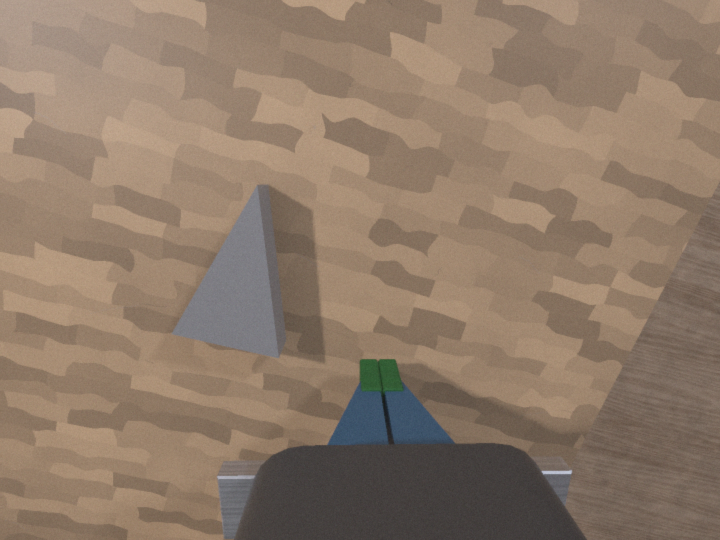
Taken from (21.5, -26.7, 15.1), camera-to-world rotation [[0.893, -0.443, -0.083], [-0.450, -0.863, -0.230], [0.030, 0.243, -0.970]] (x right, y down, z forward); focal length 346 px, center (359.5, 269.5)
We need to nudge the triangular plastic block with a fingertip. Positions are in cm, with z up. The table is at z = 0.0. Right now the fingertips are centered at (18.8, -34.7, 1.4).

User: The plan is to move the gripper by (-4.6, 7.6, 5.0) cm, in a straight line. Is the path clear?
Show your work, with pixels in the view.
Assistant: Path of the gripper's tip: (377, 377) to (110, 323)
Height above the table: 1.4 cm to 6.3 cm
Nothing is in the way.
Answer: Yes.

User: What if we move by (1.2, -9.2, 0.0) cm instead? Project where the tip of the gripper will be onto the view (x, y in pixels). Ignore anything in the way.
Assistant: (479, 511)

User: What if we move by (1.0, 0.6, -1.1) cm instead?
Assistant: (389, 345)
